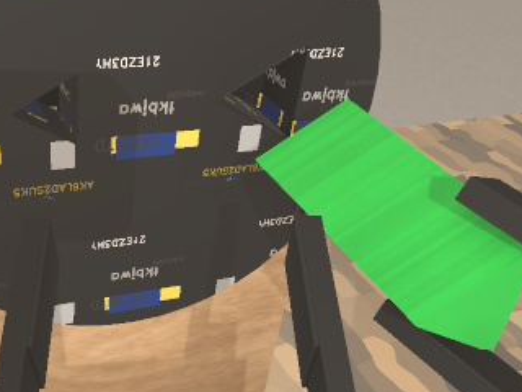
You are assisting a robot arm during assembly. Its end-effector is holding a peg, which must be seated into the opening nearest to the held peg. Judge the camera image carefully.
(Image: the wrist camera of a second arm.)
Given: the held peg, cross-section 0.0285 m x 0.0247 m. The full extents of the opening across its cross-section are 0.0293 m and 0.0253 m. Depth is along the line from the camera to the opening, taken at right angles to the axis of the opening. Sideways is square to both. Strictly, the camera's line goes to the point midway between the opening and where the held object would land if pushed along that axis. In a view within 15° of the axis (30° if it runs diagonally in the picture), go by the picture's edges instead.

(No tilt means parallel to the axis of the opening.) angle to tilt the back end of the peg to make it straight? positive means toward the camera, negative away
+2°
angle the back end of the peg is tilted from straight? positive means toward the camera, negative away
-2°
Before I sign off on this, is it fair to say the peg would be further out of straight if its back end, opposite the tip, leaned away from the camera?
Yes
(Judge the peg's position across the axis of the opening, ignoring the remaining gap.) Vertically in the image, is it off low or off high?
Low
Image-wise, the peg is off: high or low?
Low
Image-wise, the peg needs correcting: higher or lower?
Higher
